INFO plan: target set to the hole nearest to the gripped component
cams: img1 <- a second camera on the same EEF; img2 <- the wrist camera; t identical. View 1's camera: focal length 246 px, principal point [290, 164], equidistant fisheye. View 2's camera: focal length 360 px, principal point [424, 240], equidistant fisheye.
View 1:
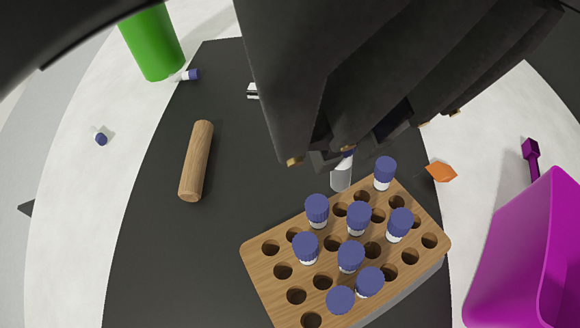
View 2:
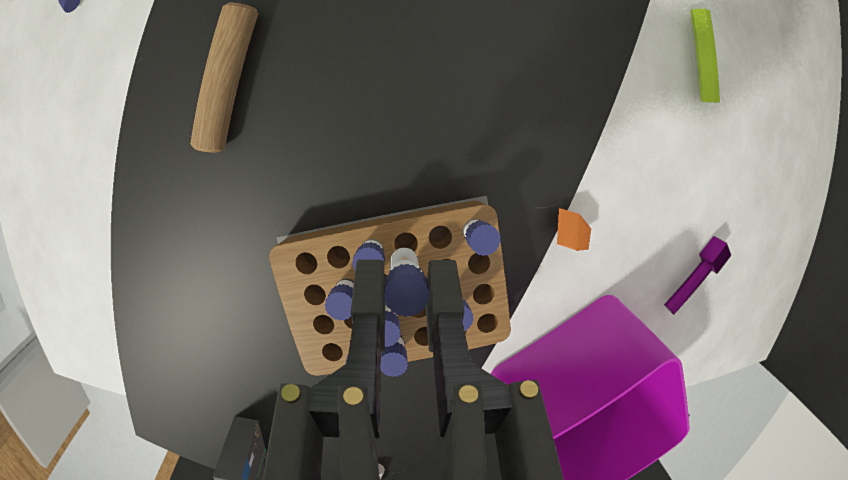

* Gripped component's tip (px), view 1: [340, 185]
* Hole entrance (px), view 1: [340, 209]
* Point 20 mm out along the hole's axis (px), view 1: [341, 193]
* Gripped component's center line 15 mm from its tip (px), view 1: [340, 168]
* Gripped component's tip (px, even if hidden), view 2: [404, 260]
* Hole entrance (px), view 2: [406, 243]
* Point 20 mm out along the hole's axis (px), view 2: [407, 253]
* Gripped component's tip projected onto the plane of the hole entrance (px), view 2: [403, 244]
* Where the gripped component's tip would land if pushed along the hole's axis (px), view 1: [339, 210]
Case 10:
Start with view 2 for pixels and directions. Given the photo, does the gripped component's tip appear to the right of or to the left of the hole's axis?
Left
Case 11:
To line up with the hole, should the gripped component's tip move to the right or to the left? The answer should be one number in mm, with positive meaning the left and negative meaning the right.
-1.6
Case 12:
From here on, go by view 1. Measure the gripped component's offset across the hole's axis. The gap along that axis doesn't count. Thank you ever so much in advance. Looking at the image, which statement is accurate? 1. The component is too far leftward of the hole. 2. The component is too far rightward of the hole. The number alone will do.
1
